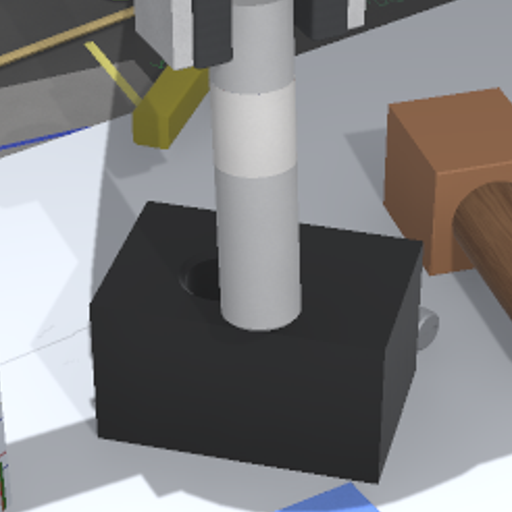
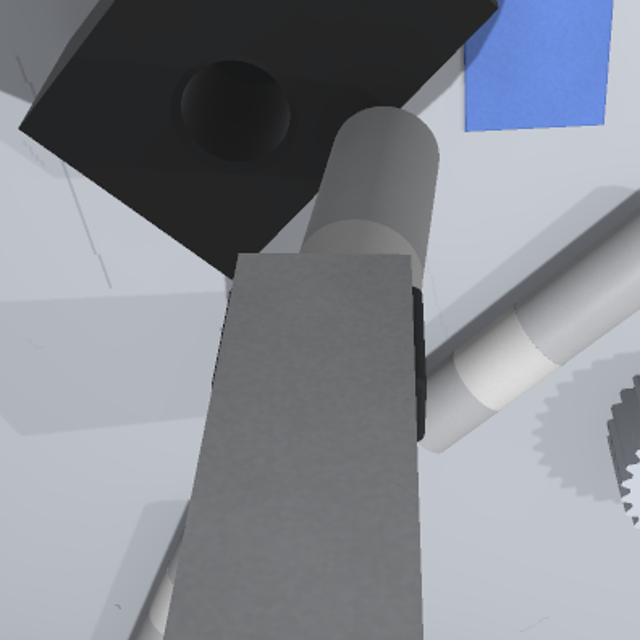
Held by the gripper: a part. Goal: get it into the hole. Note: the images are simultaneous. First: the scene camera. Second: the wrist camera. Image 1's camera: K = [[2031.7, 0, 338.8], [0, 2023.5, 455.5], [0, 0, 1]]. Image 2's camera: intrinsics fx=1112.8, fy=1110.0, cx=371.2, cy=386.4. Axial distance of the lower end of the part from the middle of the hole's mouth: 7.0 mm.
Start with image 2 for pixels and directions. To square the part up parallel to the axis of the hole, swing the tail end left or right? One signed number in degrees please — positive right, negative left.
6
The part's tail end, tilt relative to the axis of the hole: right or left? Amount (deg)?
6° left
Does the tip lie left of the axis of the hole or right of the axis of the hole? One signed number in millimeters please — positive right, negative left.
28
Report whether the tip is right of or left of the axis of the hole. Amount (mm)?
28 mm right
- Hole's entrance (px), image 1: (224, 274)
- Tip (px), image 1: (261, 312)
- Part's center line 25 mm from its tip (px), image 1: (257, 219)
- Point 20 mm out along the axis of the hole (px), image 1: (223, 206)
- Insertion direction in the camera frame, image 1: [-0.03, 0.77, 0.64]
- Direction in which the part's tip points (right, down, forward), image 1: [0.01, 0.83, 0.56]
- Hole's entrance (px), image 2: (234, 116)
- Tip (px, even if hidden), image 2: (386, 154)
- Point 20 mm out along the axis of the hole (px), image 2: (221, 169)
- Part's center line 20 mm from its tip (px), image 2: (374, 209)
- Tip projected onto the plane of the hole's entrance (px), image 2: (386, 136)
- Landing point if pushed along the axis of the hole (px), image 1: (261, 336)
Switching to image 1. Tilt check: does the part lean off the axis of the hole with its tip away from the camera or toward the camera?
Toward
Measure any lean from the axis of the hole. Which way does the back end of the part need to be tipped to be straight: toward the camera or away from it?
The back end needs to be tipped toward the camera.
